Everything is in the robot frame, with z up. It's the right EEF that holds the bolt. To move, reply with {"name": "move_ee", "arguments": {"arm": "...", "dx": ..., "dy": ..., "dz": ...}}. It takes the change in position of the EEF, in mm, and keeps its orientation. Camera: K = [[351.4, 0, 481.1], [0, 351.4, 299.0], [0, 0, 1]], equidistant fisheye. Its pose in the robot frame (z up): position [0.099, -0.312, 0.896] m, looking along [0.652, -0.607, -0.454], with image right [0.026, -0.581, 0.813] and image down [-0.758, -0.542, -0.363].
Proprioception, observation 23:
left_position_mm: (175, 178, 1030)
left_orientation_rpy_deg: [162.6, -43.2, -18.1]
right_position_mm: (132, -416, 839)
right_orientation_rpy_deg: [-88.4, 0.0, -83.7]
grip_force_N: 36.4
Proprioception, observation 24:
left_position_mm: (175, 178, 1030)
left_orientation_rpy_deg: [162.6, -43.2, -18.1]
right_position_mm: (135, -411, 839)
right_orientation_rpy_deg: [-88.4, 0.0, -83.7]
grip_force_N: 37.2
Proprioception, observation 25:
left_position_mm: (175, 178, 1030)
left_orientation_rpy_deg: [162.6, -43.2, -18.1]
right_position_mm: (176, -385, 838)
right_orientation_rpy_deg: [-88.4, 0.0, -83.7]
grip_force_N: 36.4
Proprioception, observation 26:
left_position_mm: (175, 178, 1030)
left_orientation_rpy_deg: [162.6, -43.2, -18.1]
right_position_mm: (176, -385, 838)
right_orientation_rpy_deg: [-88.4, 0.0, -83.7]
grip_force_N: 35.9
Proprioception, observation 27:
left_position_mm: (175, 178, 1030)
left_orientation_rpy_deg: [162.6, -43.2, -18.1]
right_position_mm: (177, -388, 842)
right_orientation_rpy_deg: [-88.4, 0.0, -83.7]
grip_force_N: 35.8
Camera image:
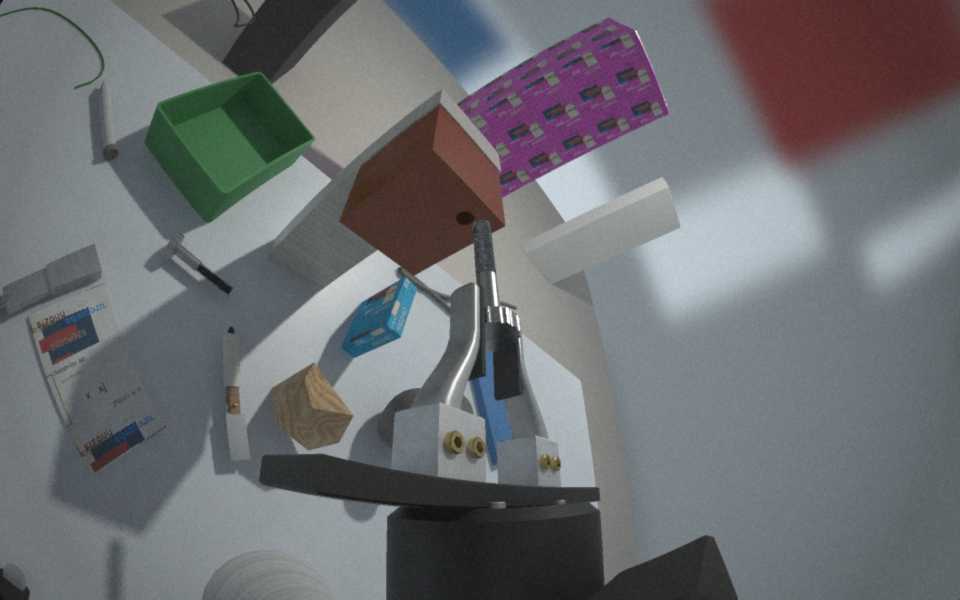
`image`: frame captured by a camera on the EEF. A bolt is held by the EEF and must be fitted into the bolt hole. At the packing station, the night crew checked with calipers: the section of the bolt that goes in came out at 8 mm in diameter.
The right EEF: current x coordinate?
177
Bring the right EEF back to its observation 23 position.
{"name": "move_ee", "arguments": {"arm": "right", "dx": -45, "dy": -28, "dz": -3}}
